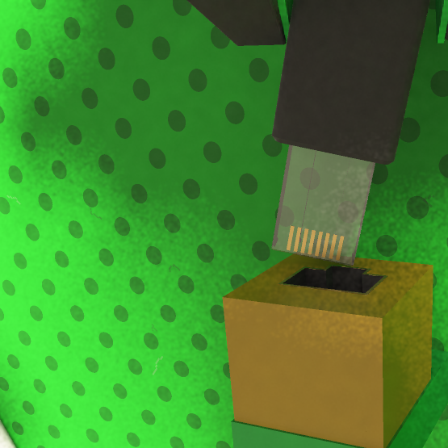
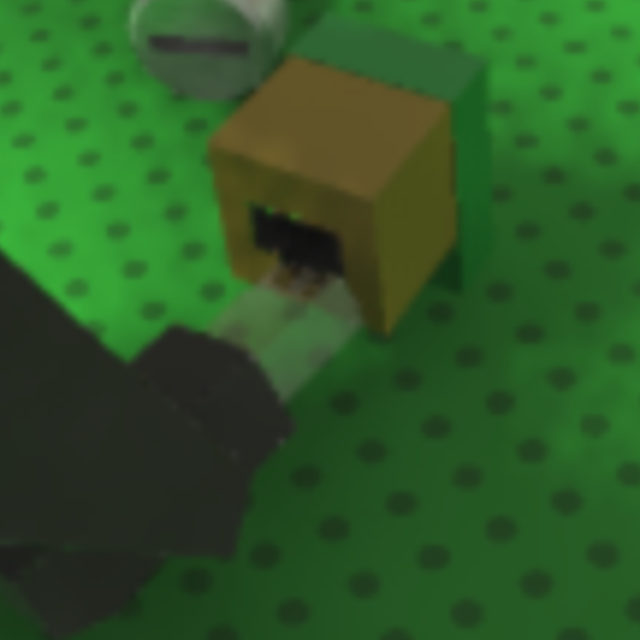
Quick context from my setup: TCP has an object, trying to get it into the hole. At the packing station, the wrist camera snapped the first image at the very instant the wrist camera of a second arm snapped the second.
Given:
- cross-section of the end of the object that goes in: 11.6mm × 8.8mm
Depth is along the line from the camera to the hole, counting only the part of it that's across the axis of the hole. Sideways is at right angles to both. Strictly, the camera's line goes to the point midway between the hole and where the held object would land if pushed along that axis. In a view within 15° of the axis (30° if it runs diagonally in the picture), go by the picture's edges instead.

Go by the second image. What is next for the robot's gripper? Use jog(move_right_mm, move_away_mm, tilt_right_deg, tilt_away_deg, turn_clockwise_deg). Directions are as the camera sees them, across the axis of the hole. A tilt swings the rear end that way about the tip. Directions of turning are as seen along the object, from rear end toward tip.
jog(-5.8, -0.6, 7, -11, 21)
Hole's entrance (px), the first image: (333, 280)
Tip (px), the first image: (313, 252)
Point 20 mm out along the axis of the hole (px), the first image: (328, 131)
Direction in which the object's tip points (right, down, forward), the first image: [-0.20, 0.92, 0.34]
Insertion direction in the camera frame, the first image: [0.03, 0.93, 0.36]
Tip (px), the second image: (322, 289)
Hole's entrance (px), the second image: (296, 240)
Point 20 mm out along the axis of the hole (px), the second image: (202, 355)
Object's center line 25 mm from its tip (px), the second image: (173, 432)
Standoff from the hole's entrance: 2.6 mm
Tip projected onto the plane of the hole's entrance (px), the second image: (333, 274)
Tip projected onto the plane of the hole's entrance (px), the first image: (314, 269)
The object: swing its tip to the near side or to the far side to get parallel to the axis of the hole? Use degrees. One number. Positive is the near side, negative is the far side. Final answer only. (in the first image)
0
